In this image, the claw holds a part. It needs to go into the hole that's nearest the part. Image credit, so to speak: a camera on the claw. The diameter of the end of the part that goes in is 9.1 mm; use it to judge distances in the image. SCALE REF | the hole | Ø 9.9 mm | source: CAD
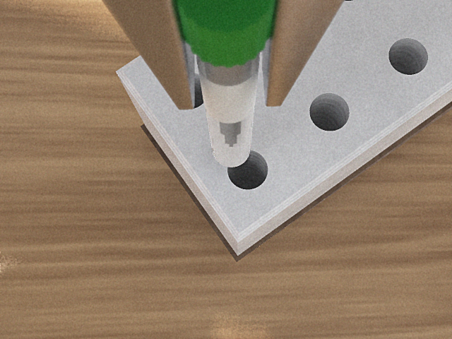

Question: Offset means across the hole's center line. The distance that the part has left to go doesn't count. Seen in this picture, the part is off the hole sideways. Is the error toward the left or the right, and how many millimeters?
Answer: Toward the left, 3.9 mm
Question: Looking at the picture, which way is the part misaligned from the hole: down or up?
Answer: Up
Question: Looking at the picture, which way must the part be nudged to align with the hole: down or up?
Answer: Down
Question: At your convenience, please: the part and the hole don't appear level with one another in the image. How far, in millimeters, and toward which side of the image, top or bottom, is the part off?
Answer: Toward the top, 4.1 mm
